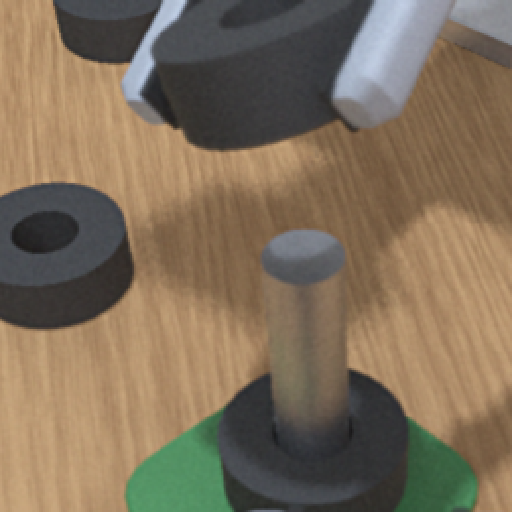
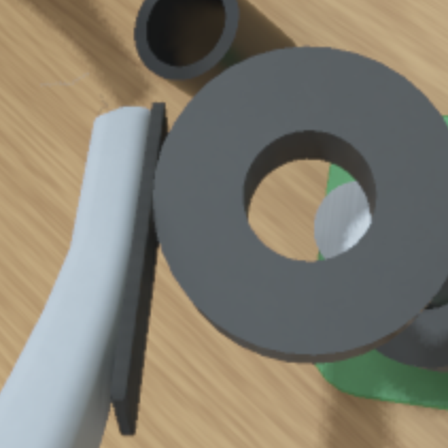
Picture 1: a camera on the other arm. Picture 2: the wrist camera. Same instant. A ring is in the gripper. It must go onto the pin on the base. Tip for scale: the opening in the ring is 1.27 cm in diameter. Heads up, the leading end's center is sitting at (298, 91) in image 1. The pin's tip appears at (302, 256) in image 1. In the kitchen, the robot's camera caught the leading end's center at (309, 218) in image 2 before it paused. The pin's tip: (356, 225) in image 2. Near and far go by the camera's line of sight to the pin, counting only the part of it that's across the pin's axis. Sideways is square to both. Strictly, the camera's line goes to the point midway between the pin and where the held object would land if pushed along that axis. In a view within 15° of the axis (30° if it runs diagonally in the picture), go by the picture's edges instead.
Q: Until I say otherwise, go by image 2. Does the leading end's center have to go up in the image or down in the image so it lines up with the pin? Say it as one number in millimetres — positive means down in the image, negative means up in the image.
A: -1.8
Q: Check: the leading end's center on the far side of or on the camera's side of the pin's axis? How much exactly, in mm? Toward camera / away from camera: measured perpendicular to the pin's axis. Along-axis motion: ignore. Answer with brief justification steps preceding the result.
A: Image 2: leading end at (309, 218), pin at (356, 225)
Image 1: leading end at (298, 91), pin at (302, 256)
Let g be the gap along the axis, d the offset away from image 2's camera, and s the offset downward in image 2
s ≈ 1.8 mm
In image 2 it looks 4.7 mm out along the axis: 0.37 g + 0.93 d - 0.02 s = 4.7
In image 1 it looks 19.5 mm out along the axis: 0.78 g - 0.6 d + 0.19 s = 19.5
Solving: g = 21.8 mm, d = -3.6 mm
=> Camera's side, 3.6 mm
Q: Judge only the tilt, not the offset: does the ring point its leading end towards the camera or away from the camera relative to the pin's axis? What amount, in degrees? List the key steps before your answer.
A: Leading end at (309, 218)
10 mm back along its center line: (309, 196)
If it were straight, that would be at (271, 198)
The difference has a component of 29.0 px towards the camera
At about 9.46 px/mm, that's 29.0 / 9.46 = 3.1 mm
Its back end leans asin(3.1 / 10) = 18° that way, so its leading end points away from the camera
=> Away, 18°
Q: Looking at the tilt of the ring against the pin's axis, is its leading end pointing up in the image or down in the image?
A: Down
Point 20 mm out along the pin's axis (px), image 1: (295, 124)
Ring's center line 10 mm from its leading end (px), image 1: (270, 9)
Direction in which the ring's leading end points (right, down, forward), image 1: [0.32, 0.73, 0.61]
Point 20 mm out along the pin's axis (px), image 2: (296, 192)
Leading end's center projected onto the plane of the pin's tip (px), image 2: (373, 252)
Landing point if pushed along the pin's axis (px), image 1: (306, 237)
